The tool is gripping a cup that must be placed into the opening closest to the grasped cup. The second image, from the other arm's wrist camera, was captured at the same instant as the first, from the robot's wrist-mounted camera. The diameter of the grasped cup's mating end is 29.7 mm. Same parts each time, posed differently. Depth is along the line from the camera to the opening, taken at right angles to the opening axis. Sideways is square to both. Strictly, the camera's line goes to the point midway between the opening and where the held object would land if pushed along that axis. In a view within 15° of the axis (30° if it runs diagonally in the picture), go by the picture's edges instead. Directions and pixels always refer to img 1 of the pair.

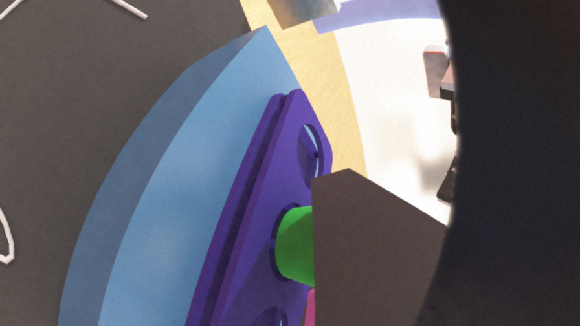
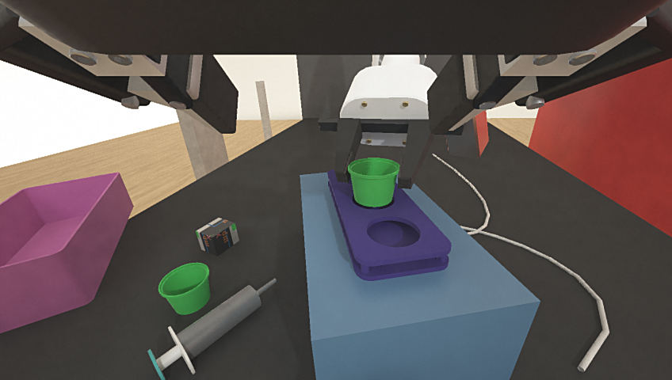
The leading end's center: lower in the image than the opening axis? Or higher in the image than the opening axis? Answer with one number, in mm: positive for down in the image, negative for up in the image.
0.0
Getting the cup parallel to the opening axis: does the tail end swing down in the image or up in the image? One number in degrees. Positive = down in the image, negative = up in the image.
0
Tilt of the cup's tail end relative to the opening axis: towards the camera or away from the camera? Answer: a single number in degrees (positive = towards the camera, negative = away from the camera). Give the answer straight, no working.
0
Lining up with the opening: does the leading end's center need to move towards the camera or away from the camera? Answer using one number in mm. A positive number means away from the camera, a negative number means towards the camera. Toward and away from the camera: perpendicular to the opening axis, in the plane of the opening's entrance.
0.0
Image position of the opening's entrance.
(292, 242)
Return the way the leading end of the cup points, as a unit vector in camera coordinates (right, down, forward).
[-0.87, 0.07, 0.49]

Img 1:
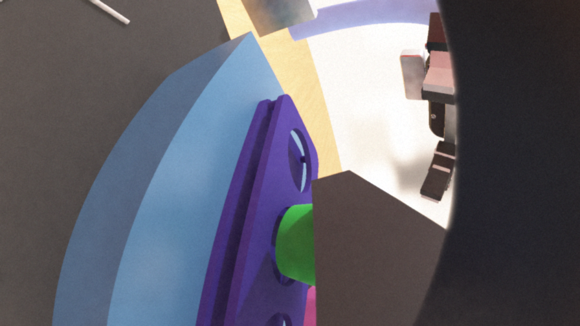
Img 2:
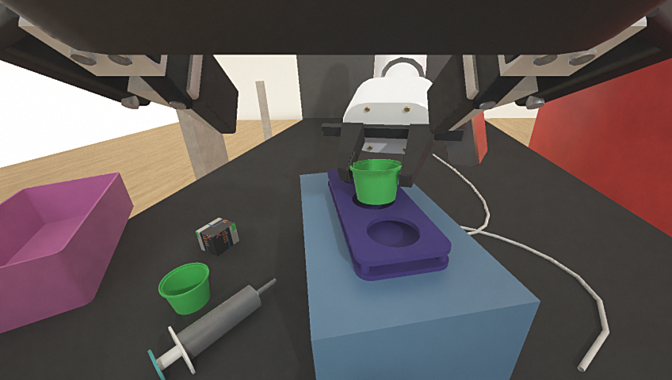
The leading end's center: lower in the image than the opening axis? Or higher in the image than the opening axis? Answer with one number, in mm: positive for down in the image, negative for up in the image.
-2.5
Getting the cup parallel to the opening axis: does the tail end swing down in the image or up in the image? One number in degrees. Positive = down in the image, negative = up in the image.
-7
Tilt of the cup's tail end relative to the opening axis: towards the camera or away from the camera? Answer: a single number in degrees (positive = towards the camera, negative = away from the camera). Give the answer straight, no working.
2
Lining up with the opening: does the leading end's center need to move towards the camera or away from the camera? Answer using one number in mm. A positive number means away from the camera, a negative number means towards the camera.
1.3
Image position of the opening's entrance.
(290, 246)
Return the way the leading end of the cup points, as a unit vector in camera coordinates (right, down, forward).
[-0.89, 0.02, 0.45]

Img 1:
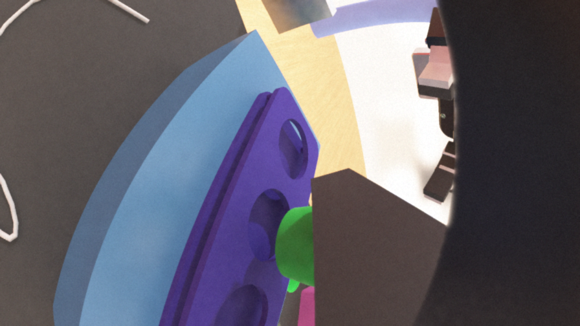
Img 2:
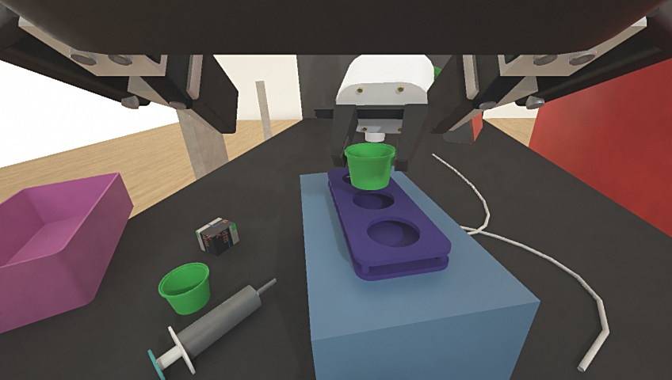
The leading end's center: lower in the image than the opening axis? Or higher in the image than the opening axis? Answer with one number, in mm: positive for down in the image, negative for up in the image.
6.2
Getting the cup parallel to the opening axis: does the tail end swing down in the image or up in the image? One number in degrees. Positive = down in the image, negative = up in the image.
0
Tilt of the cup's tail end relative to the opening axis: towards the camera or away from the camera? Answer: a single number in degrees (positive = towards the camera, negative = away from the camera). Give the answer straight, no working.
0
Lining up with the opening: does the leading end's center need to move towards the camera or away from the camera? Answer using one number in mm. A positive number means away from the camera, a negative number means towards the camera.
0.6
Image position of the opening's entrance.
(272, 226)
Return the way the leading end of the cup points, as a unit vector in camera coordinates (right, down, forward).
[-0.87, 0.07, 0.49]

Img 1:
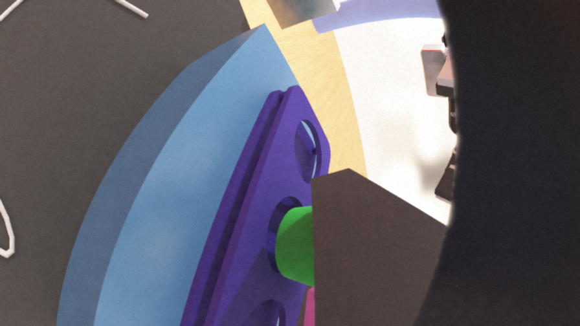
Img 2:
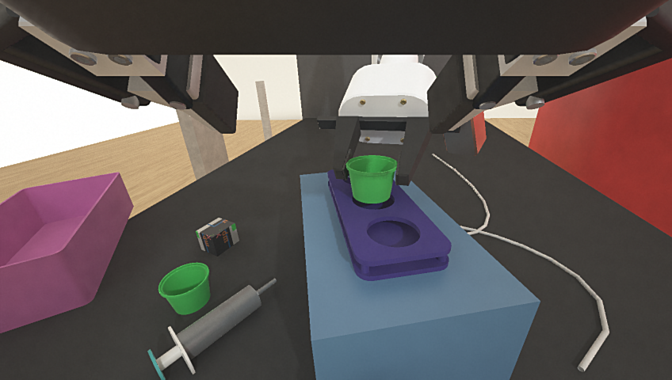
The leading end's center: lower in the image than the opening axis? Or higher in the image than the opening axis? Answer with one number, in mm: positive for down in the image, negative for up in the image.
2.7
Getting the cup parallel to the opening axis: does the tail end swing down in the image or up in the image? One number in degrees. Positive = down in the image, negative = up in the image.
0
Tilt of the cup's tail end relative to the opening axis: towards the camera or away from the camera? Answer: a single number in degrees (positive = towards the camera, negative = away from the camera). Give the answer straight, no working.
0
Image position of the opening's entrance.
(290, 236)
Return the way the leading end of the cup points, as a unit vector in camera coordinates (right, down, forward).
[-0.87, 0.07, 0.49]

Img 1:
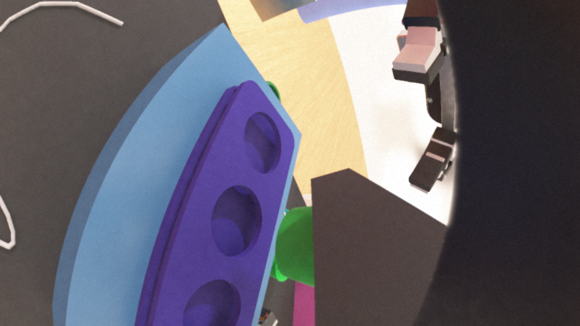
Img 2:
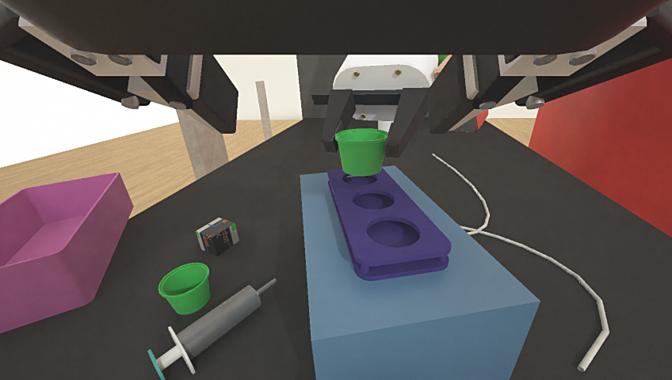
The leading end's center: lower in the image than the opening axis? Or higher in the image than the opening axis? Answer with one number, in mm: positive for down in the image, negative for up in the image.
5.8
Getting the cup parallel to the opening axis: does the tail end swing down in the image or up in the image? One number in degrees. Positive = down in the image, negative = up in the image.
0
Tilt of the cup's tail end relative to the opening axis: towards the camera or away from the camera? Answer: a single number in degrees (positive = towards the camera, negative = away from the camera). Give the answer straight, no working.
0
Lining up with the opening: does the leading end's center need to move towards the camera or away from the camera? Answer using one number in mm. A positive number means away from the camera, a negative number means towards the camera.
-7.1
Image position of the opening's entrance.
(239, 222)
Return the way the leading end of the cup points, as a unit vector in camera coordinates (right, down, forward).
[-0.87, 0.07, 0.49]
